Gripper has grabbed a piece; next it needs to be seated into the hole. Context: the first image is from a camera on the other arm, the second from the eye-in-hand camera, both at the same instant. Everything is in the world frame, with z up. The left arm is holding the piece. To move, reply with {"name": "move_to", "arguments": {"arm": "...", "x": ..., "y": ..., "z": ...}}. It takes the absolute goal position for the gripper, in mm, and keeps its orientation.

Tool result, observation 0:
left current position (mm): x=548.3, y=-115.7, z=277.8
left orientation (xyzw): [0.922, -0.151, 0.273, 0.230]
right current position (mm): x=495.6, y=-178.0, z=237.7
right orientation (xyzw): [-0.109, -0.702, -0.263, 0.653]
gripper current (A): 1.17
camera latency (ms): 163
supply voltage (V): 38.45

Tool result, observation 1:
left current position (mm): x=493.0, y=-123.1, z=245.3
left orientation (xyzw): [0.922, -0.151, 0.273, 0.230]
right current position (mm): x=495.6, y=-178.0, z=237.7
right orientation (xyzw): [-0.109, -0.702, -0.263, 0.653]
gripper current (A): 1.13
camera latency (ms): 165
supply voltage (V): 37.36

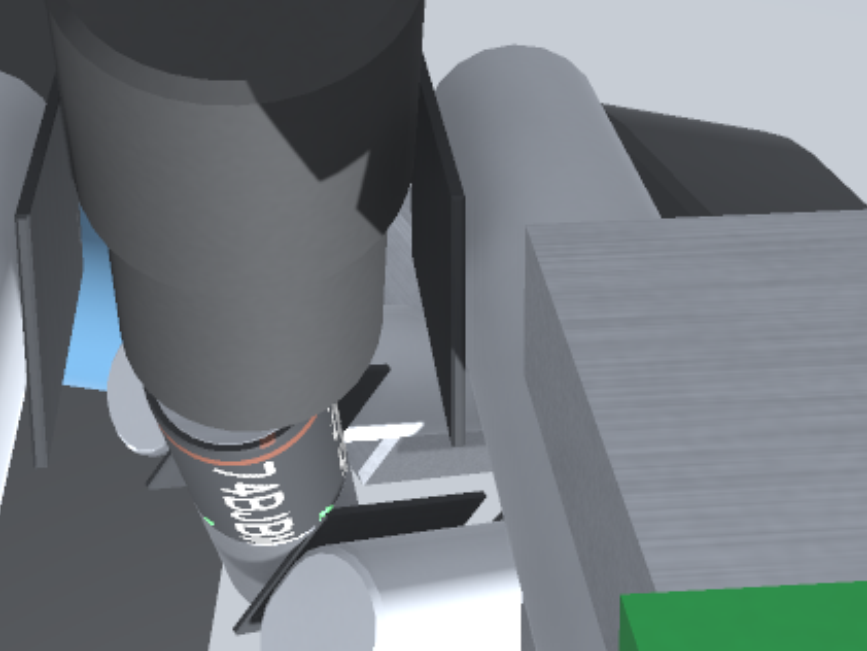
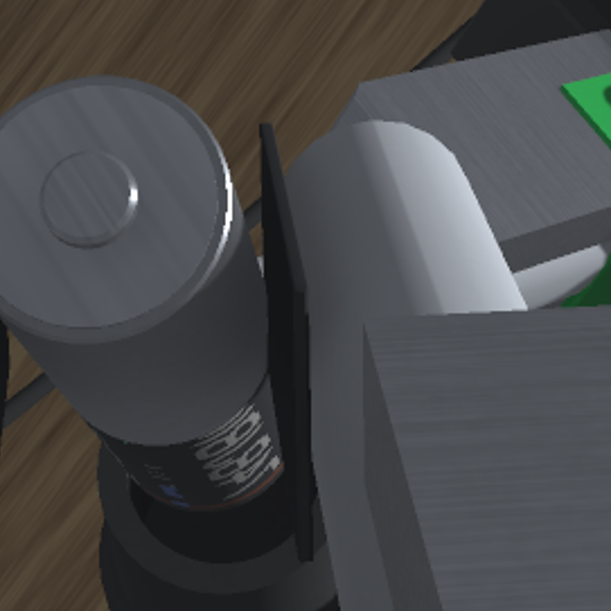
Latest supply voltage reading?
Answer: 37.36 V
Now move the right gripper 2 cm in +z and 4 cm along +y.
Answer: {"name": "move_to", "arguments": {"arm": "right", "x": 495.6, "y": -138.0, "z": 257.7}}
